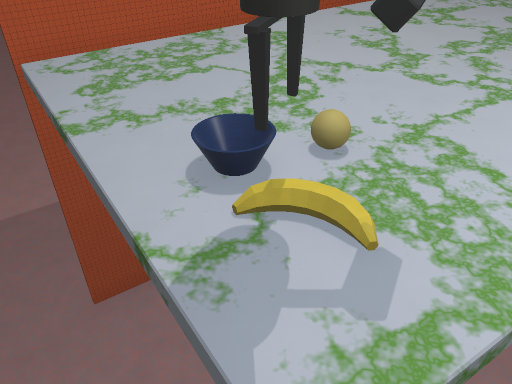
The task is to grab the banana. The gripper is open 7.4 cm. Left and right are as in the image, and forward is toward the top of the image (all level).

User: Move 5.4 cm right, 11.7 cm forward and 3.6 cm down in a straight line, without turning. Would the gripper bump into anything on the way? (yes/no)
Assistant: no
